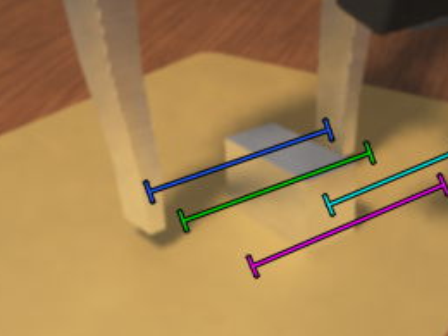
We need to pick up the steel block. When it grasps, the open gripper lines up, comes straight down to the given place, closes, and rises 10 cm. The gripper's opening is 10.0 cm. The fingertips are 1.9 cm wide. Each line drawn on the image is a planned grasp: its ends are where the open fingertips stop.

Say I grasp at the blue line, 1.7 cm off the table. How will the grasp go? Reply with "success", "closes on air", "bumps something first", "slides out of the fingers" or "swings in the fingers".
success
